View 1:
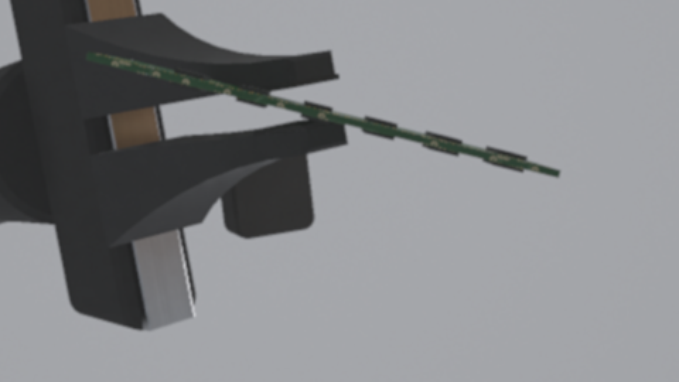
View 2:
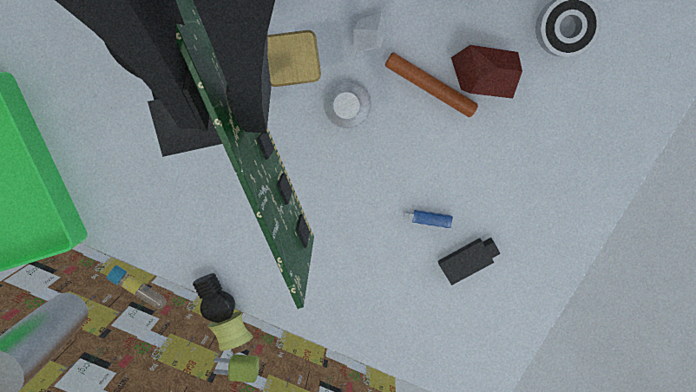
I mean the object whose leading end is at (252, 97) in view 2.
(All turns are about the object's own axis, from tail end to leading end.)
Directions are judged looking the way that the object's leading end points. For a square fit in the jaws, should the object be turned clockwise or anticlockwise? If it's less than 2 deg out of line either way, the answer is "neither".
clockwise

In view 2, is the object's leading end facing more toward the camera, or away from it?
away

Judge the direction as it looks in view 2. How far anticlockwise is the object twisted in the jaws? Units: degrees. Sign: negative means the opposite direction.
25

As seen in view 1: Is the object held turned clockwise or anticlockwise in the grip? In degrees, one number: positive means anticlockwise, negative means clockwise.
-25

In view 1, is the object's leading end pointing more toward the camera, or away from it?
toward
